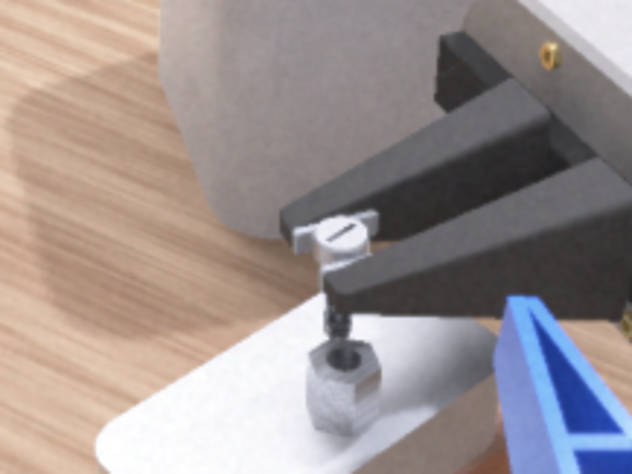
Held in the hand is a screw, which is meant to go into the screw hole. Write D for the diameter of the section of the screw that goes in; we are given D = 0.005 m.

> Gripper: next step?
Move the screw 1 mm right and 5 mm to the near side. Then push it straight in.
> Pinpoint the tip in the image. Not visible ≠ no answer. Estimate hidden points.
[337, 331]
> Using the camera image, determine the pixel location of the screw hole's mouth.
[344, 359]
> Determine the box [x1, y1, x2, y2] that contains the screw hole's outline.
[326, 347, 361, 371]
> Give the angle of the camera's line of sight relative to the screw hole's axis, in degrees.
48.2°
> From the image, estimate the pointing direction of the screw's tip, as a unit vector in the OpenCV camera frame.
[0.05, 0.76, 0.65]
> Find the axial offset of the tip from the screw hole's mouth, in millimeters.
2 mm
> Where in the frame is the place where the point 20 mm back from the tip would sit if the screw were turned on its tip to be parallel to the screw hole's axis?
[341, 240]
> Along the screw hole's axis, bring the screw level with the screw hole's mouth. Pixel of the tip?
[336, 340]
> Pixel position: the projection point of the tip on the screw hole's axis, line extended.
[344, 350]
